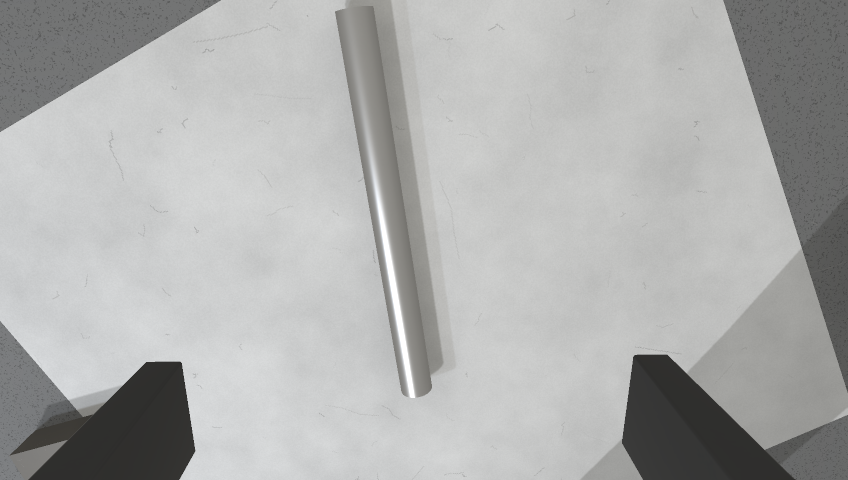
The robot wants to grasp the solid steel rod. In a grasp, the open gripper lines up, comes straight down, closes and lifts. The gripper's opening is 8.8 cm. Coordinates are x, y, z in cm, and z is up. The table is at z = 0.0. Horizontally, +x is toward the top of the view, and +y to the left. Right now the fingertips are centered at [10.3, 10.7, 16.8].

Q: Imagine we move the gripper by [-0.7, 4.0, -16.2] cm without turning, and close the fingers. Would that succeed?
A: Yes

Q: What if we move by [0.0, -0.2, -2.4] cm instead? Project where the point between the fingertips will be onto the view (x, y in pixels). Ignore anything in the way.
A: [419, 345]

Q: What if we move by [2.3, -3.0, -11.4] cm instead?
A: [484, 178]

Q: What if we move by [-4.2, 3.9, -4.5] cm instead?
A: [283, 437]

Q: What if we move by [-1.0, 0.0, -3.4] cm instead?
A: [410, 359]

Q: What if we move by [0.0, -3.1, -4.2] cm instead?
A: [522, 312]

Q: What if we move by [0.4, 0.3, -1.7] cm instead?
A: [396, 346]
